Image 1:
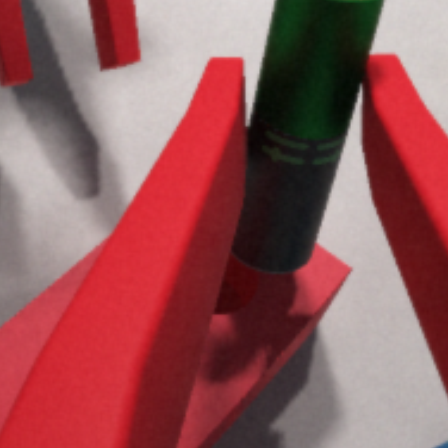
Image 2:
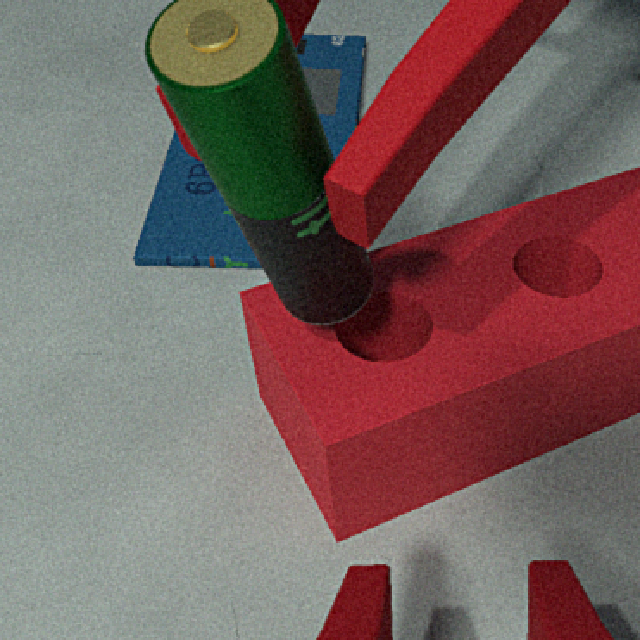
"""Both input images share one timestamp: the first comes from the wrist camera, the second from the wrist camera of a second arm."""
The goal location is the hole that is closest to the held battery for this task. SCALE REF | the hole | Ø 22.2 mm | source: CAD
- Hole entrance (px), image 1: [213, 274]
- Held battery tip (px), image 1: [269, 244]
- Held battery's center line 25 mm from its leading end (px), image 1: [289, 162]
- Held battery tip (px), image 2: [327, 283]
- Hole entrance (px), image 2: [384, 326]
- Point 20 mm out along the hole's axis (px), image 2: [381, 258]
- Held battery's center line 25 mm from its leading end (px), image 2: [296, 215]
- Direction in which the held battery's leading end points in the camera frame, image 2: [0.09, 0.38, 0.92]
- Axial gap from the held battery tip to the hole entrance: 11.3 mm
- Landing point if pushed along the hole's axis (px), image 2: [330, 320]
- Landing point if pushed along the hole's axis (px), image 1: [260, 264]

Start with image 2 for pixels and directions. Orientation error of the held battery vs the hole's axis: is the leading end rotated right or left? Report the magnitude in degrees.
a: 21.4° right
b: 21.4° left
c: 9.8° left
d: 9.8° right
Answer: d

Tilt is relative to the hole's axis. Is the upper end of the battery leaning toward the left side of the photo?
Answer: Yes

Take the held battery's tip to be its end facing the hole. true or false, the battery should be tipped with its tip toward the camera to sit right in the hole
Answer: true

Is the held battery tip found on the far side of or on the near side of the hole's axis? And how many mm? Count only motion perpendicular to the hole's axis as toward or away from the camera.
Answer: 2.6 mm to the far side

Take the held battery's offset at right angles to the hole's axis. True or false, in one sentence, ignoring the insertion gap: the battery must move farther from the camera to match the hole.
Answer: False, it must not move farther from the camera.

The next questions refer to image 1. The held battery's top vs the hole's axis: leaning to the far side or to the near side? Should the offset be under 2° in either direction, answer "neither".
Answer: Far side

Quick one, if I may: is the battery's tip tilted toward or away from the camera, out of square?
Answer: Toward
